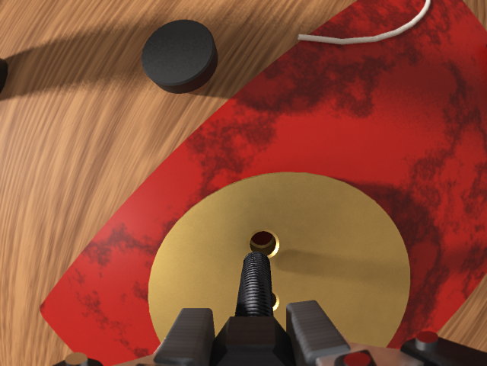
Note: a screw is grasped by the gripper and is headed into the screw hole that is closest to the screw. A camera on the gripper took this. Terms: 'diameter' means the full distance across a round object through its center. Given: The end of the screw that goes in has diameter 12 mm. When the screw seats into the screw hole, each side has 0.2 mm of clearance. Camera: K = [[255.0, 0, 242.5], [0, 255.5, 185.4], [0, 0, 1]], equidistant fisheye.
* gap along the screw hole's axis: 9 mm

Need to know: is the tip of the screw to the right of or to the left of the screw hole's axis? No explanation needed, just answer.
left
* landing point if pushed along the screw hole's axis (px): (256, 256)
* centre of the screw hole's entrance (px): (263, 244)

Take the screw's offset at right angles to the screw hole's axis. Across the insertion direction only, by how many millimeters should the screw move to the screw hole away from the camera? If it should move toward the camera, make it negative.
-6 mm

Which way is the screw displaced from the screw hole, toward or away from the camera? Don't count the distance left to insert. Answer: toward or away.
away
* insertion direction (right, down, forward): [0.03, -0.05, 1.00]

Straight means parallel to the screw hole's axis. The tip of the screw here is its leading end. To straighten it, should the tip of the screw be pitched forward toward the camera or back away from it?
The tip should be pitched back away from the camera.

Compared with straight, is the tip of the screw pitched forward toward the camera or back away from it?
The tip is pitched forward toward the camera.
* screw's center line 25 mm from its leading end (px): (255, 294)
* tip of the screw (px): (256, 263)
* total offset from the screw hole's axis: 7 mm
